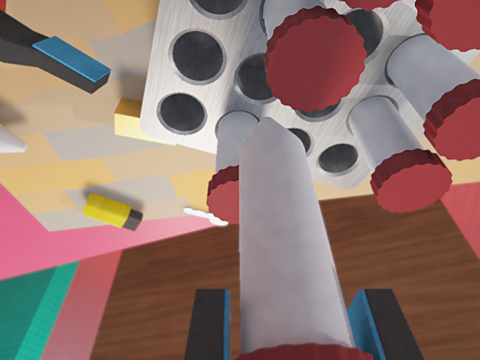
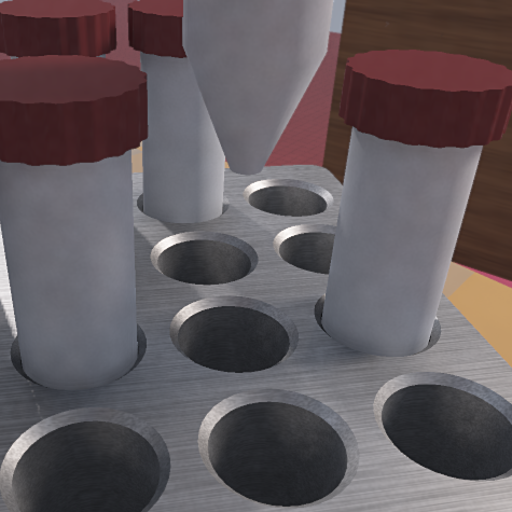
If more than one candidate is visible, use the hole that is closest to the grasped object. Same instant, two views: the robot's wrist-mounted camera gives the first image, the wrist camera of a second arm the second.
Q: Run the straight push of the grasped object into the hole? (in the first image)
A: Yes. It's lined up and straight, so push it straight in.
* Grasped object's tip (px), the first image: (267, 122)
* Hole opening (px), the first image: (261, 80)
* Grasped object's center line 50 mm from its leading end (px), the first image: (278, 207)
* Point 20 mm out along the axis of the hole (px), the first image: (263, 99)
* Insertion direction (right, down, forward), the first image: [0.00, -0.69, 0.72]
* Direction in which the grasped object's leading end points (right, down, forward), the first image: [0.00, -0.69, 0.72]
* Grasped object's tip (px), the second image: (245, 168)
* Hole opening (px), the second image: (233, 331)
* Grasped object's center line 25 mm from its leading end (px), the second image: (254, 38)
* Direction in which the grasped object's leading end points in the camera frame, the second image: [-0.03, 0.84, 0.54]
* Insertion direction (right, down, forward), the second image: [-0.03, 0.84, 0.54]
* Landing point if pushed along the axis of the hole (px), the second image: (234, 331)
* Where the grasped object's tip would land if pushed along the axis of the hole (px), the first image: (261, 80)
